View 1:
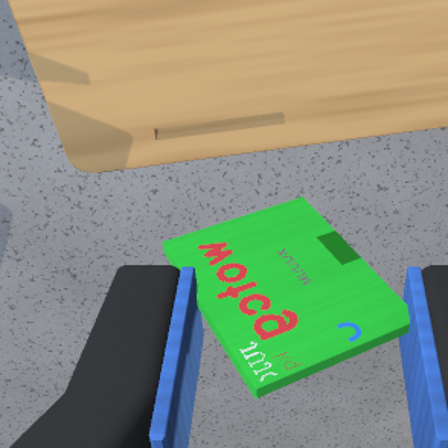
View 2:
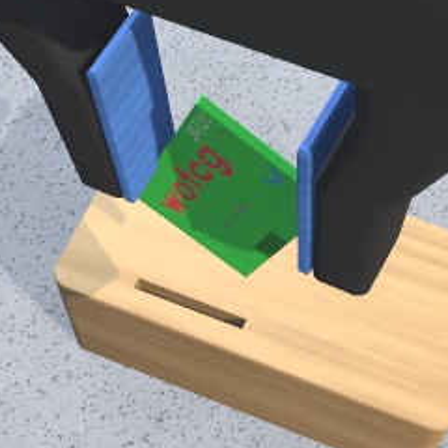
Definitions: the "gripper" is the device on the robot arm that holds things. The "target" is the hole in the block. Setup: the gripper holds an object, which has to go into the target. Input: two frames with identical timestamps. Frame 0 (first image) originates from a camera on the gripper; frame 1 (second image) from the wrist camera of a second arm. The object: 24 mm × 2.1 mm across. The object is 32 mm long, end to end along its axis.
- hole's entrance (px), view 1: (219, 126)
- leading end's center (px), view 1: (235, 223)
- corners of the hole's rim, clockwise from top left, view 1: (153, 128), (283, 111), (284, 123), (156, 140)
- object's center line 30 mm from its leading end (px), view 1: (333, 347)
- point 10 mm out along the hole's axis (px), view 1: (220, 155)
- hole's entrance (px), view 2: (189, 303)
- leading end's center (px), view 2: (193, 233)
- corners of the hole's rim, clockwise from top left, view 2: (138, 278), (246, 319), (242, 329), (133, 287)
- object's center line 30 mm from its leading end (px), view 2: (261, 158)
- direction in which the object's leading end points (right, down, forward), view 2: [-0.36, 0.15, 0.92]
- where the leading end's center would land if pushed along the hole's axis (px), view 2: (197, 310)
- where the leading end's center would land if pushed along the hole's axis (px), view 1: (231, 128)
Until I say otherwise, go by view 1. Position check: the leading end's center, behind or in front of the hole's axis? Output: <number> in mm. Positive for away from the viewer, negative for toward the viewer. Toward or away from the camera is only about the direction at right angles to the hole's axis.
0.5
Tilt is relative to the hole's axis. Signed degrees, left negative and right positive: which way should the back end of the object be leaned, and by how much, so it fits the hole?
-23°
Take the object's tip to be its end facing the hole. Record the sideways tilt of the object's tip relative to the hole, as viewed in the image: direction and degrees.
Left, 23°
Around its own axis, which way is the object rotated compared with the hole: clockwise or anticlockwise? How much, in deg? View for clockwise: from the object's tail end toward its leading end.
clockwise, 5°
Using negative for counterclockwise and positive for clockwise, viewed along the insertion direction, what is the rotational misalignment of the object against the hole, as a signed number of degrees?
+5°
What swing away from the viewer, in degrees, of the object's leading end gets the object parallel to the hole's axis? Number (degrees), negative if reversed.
-3
